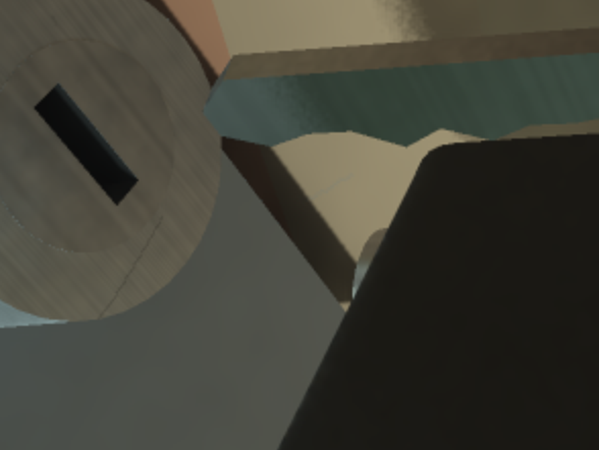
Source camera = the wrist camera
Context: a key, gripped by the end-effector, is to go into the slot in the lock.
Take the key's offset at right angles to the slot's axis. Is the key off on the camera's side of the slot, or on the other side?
the other side
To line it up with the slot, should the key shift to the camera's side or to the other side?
the camera's side
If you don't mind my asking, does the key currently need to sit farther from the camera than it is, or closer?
closer
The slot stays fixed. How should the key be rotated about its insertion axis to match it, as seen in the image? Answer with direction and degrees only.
clockwise 12.3 degrees
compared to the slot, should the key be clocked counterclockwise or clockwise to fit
clockwise
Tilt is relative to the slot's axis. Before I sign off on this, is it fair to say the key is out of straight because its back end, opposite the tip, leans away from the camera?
Yes
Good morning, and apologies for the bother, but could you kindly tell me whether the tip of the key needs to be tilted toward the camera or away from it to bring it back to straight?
Away
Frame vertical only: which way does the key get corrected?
Toward the bottom
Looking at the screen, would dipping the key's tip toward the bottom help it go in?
Yes
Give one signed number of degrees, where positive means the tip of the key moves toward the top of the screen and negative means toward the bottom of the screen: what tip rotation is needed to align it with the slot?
-4.0
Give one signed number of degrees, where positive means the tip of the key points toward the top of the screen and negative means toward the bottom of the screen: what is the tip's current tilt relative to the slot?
4.0
